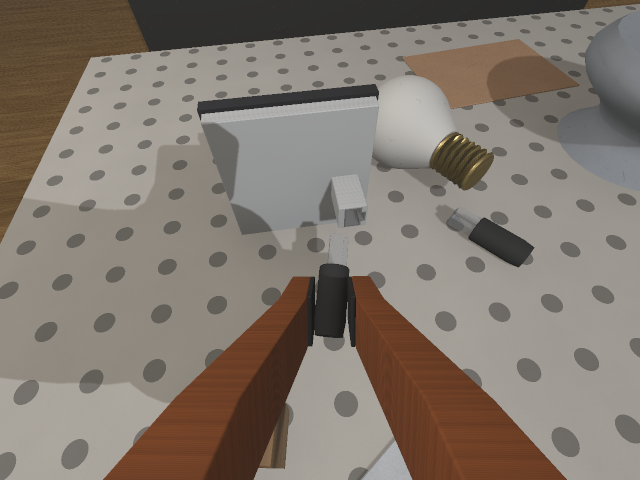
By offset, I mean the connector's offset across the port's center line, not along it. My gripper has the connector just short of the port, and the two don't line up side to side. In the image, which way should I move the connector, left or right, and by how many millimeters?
Right, 9.8 mm
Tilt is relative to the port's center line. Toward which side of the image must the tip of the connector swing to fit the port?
Left
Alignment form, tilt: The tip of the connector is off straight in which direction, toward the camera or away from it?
The tip is off straight by 13° toward the camera.
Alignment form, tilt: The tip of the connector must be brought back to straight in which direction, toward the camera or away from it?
The tip must be brought back 13° away from the camera.
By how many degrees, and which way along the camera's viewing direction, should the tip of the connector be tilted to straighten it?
13° away from the camera
